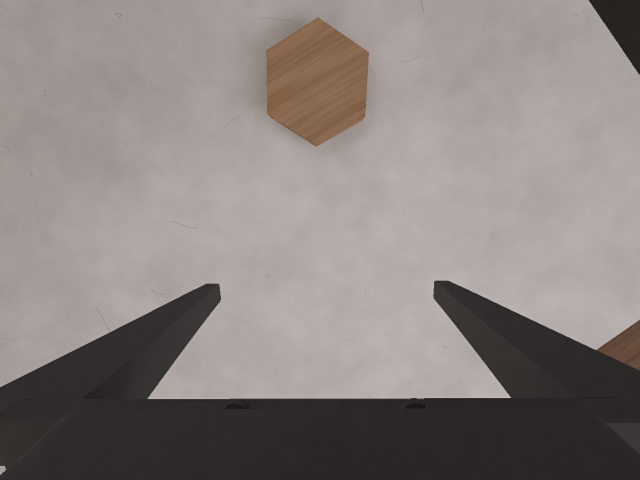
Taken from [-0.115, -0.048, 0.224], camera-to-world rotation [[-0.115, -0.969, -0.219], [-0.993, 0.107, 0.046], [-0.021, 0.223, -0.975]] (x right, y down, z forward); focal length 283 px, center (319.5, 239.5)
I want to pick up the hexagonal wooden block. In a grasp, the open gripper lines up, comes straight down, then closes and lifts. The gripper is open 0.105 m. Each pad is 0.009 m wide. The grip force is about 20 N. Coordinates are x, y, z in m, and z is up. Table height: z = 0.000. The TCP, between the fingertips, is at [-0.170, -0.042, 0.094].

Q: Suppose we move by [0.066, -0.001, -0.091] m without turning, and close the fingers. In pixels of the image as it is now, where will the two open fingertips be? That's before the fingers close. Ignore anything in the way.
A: [247, 162] and [387, 158]

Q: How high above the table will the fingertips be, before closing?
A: 0.003 m

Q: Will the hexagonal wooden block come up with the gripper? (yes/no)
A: no

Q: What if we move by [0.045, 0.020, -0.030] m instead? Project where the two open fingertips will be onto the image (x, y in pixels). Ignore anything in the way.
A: [190, 200] and [375, 196]

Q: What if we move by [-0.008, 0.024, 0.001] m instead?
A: [175, 311] and [384, 309]

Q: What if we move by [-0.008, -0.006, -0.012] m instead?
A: [242, 294] and [437, 292]

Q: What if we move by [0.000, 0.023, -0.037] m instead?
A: [206, 271] and [374, 269]
